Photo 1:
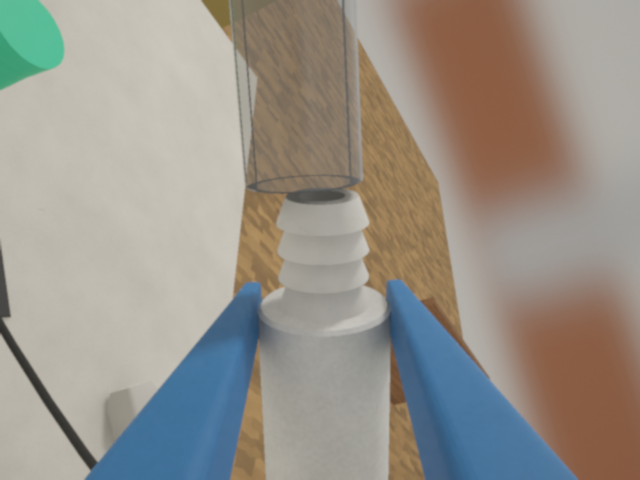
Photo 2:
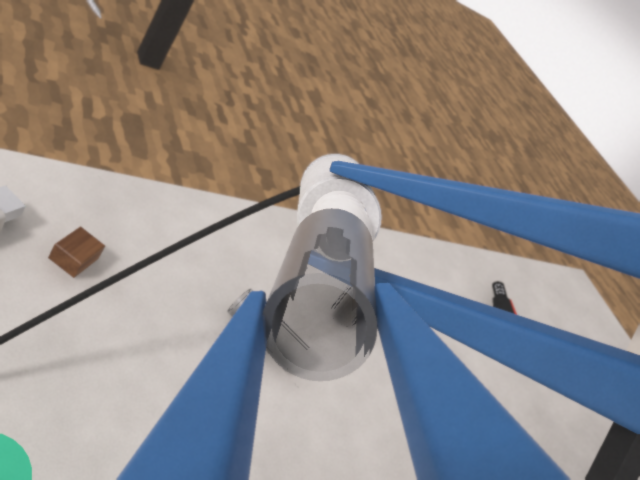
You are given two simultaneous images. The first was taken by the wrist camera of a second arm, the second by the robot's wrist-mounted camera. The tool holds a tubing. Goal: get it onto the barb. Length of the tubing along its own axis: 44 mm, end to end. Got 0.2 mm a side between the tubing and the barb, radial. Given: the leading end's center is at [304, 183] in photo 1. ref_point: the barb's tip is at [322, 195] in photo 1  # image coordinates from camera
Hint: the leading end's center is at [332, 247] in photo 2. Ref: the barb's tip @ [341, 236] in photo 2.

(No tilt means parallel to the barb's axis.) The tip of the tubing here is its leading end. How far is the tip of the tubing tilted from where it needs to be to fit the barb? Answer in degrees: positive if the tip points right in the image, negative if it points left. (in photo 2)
+4°
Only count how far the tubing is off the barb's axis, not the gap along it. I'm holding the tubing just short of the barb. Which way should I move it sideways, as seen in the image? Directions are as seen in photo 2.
Right.
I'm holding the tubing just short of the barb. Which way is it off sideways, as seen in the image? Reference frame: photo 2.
Left.
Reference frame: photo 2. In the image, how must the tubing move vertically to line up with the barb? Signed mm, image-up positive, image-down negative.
+2.1 mm
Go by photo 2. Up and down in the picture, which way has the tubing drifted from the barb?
Down
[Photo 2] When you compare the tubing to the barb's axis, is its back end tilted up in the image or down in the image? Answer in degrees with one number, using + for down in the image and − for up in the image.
1
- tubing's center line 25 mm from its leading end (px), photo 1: [293, 6]
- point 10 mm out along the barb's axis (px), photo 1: [320, 128]
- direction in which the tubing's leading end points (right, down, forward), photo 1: [0.05, 0.97, 0.24]
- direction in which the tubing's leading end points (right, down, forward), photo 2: [0.07, -0.27, 0.96]
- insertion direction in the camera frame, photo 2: [0.00, -0.25, 0.97]
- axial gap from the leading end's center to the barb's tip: 1.6 mm
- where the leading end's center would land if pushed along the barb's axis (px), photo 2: [332, 245]
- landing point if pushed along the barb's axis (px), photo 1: [304, 194]
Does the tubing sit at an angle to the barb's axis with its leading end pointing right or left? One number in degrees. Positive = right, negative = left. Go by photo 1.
2
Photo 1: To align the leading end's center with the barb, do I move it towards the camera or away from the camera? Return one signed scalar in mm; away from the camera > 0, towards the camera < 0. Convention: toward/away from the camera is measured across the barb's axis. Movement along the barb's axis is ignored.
-1.3
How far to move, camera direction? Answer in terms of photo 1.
1.3 mm toward the camera.
